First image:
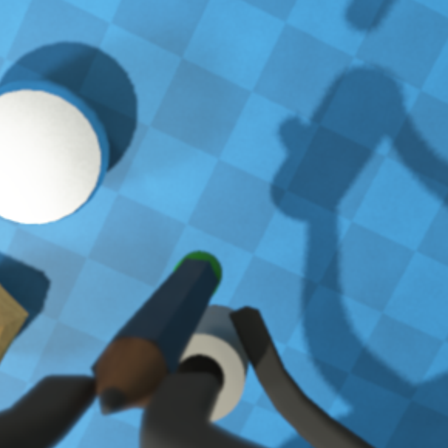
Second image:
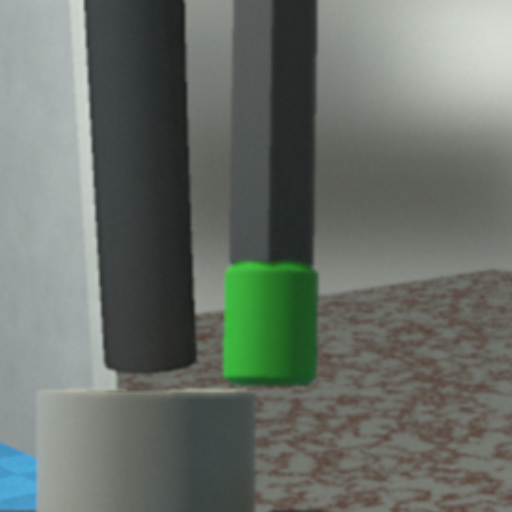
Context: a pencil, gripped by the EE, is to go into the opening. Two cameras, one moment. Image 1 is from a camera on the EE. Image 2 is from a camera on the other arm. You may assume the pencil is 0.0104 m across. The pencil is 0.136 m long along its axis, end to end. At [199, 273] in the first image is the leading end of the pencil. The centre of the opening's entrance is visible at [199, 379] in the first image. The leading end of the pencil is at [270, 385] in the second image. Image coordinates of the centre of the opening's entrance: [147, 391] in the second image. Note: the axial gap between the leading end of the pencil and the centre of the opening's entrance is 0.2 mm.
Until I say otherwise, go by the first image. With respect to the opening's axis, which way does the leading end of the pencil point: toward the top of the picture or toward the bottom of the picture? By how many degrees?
0°

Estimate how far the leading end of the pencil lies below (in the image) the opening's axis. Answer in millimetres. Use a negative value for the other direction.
-24.3

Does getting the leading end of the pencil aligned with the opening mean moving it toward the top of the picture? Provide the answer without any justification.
no

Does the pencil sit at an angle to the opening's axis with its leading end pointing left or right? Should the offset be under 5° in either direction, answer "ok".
ok

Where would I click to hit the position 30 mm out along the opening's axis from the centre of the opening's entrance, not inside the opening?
[186, 410]

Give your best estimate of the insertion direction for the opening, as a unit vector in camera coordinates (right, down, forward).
[-0.02, -0.07, 1.00]

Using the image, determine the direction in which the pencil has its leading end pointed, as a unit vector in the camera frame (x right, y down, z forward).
[-0.03, -0.07, 1.00]

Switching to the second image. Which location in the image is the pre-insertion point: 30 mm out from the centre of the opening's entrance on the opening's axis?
[147, 77]

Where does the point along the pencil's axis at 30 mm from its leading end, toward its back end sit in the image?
[274, 116]

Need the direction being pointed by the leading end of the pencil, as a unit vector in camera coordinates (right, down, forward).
[-0.02, 1.00, 0.00]

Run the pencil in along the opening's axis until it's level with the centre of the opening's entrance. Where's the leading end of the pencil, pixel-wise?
[270, 387]

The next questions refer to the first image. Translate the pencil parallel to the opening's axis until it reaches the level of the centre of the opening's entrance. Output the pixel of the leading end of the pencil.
[200, 272]

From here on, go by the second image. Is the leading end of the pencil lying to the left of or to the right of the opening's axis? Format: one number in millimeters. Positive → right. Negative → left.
+12.6

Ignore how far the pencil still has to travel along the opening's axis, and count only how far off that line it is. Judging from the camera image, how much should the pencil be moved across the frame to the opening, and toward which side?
12.6 mm toward the left
